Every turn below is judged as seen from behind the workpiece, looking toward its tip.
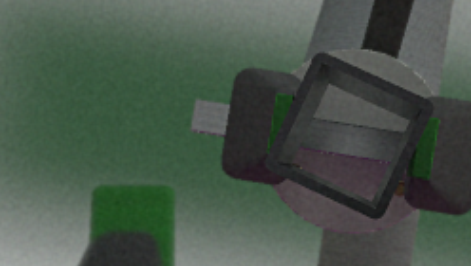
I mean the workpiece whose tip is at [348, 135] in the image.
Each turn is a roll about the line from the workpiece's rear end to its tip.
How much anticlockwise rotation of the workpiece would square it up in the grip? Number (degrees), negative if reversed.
-16
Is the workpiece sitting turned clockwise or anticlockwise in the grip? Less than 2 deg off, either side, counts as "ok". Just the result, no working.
anticlockwise
